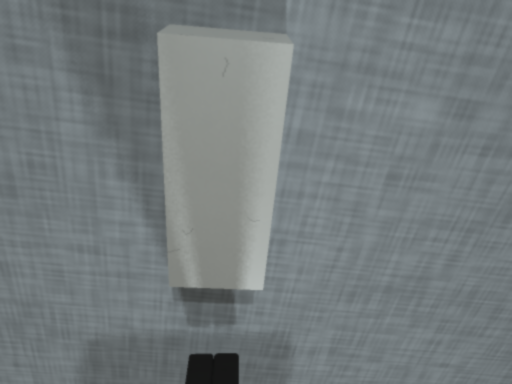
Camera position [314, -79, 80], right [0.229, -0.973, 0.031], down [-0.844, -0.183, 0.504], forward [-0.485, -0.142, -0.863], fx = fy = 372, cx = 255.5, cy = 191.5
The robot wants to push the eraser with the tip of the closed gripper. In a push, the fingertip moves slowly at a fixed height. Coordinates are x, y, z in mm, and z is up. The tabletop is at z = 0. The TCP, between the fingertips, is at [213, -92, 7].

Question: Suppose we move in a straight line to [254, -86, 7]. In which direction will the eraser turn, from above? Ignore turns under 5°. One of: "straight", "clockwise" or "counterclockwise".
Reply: straight

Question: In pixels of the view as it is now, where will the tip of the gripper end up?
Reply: [218, 255]

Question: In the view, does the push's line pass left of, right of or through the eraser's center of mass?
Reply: Through it
